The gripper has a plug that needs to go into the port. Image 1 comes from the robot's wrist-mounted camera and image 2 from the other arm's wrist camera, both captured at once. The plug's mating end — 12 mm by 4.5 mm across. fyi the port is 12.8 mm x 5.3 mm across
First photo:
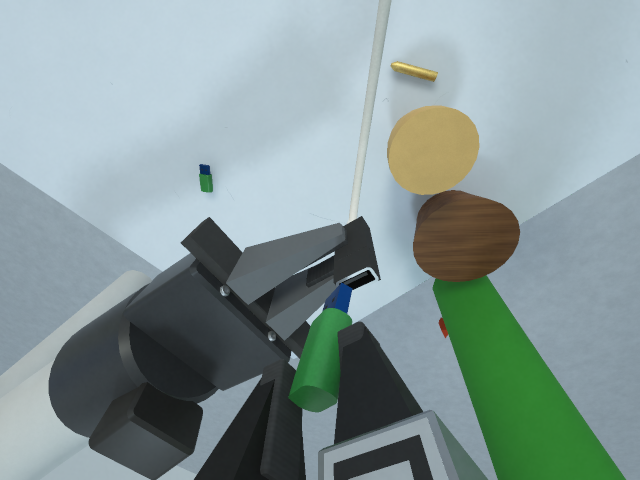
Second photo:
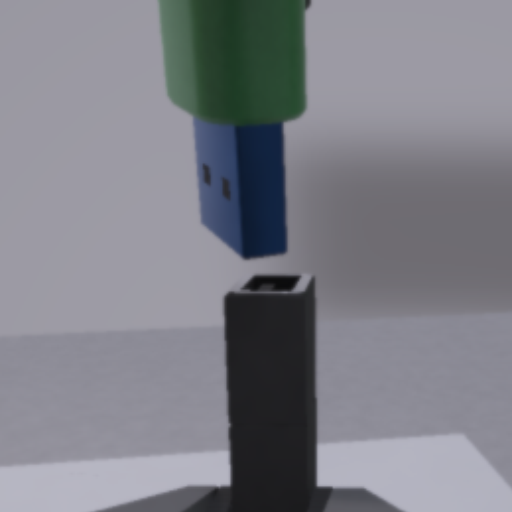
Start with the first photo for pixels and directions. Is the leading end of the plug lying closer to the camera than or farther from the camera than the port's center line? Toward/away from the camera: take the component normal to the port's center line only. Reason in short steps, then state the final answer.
The first photo: tip at [338, 294], port at [356, 281]
The second photo: tip at [242, 239], port at [272, 282]
Let g be the gap along the axis, d the offset away from the first photo's camera, and s the offset to the right in the first photo
s ≈ -6.7 mm
In the first photo it looks 3.9 mm out along the axis: 0.62 g + 0.78 d + 0.04 s = 3.9
In the second photo it looks 4.1 mm out along the axis: 0.99 g - 0.08 d + 0.11 s = 4.1
Solving: g = 5.0 mm, d = 1.4 mm
So: farther
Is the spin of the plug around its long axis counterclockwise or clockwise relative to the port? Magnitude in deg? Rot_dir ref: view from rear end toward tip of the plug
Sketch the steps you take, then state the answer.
Across its tip, its midline runs from [333, 291] to [344, 297]
Matched to the port, that would run from [335, 289] to [342, 298]
So it's rolled about 28° counterclockwise
So: 28° counterclockwise
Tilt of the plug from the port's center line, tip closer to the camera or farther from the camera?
closer
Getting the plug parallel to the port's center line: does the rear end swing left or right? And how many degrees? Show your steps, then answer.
Tip at [338, 294]
30 mm back along its center line: [317, 378]
If it were straight, that would be at [338, 373]
The difference has a component of 21.7 px left
At about 3.83 px/mm, that's 21.7 / 3.83 = 5.7 mm
Its rear end leans asin(5.7 / 30) = 11° that way, so its tip points right
So: 11° right
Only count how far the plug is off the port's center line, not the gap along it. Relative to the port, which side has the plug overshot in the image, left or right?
Left
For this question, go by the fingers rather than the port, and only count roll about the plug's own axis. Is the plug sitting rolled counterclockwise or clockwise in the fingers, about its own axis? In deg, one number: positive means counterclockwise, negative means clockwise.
28
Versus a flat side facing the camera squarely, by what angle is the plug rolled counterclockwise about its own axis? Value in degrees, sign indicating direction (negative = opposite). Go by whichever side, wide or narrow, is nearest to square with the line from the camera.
-20
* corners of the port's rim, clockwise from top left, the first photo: [338, 283], [368, 269], [376, 279], [345, 293]
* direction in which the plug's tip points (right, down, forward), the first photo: [0.24, -0.59, 0.77]
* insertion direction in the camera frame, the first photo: [0.07, -0.49, 0.87]
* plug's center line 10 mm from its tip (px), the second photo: [236, 131]
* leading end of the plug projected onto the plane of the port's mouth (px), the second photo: [244, 291]
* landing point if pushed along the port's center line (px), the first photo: [338, 285]
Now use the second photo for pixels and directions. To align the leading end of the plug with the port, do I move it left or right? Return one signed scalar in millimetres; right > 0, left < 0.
2.8
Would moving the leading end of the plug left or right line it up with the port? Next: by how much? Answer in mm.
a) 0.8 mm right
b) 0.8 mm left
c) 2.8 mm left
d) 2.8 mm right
d
